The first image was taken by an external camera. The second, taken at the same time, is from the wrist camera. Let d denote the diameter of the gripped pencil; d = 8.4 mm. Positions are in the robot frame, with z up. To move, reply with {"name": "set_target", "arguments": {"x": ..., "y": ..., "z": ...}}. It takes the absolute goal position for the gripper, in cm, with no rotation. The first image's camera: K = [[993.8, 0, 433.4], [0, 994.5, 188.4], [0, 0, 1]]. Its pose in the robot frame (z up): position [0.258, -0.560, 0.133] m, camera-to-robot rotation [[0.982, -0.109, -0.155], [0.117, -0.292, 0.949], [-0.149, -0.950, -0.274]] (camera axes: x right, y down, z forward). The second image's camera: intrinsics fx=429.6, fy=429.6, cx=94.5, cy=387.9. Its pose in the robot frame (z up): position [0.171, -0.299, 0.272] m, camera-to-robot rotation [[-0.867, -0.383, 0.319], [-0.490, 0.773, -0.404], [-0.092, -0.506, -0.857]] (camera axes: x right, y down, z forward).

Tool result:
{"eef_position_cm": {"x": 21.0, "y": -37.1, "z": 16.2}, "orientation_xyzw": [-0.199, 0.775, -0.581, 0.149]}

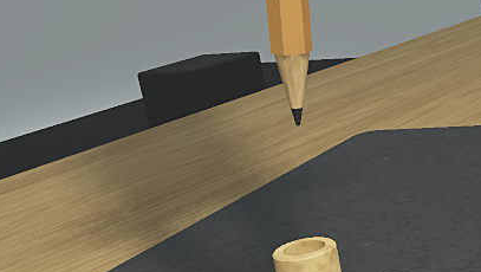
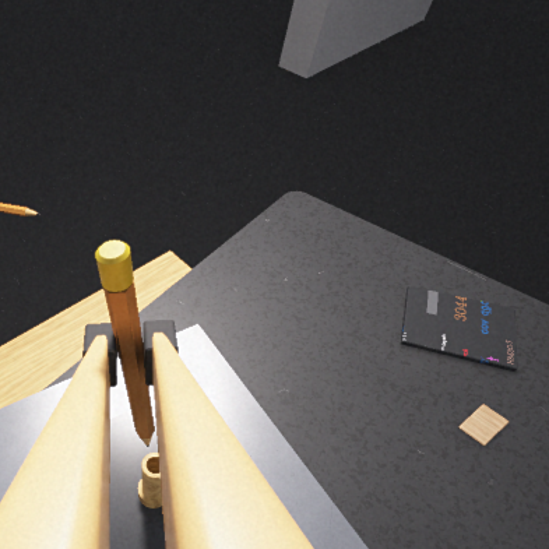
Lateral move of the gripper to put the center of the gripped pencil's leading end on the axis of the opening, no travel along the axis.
{"name": "set_target", "arguments": {"x": 20.7, "y": -37.4, "z": 16.2}}
